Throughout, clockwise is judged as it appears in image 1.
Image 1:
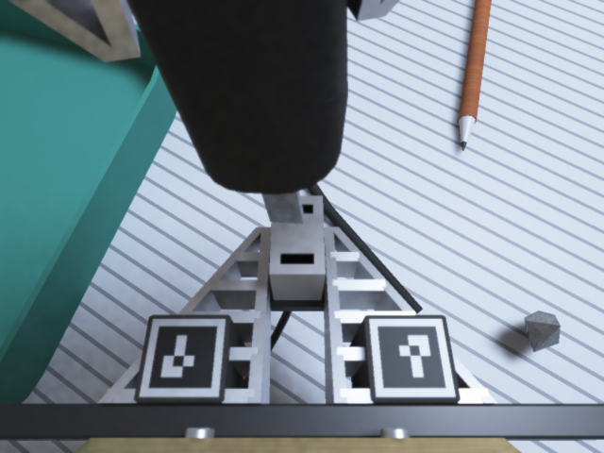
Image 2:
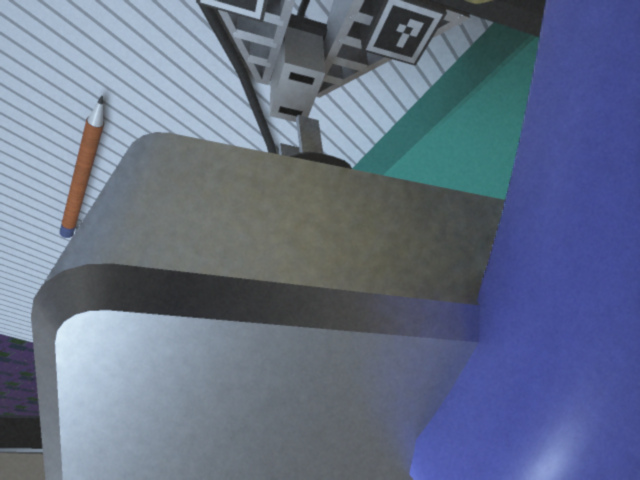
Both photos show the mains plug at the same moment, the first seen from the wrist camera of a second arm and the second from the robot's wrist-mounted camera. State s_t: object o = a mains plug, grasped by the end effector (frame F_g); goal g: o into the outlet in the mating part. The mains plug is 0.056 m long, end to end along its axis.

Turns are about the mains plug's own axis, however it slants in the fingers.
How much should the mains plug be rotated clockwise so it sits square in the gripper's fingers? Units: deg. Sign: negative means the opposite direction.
-26
